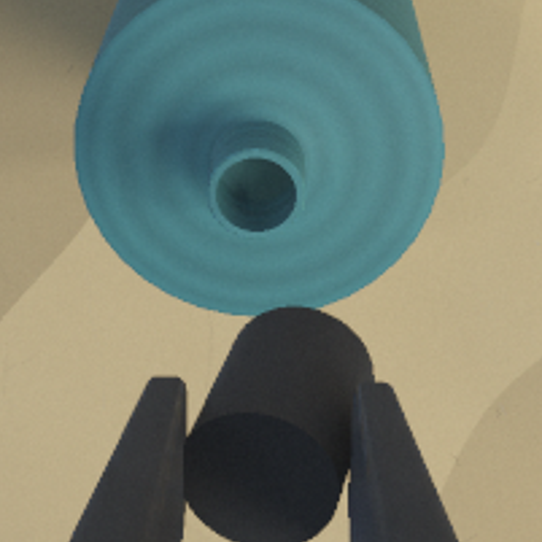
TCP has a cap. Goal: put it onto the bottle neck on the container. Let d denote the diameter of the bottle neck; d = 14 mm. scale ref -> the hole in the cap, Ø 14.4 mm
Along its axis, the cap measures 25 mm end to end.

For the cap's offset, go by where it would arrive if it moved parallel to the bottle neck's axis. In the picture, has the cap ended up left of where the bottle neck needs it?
No
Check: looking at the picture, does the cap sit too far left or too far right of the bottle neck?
Too far right
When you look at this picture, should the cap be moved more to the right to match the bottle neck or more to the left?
left
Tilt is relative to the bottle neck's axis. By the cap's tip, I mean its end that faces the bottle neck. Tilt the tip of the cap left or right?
Left
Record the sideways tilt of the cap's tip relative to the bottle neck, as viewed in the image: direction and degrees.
Right, 11°
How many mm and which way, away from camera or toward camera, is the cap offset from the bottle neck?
7.6 mm away from the camera.
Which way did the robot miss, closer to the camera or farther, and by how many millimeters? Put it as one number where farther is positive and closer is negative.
+7.6 mm
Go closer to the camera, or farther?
Closer.
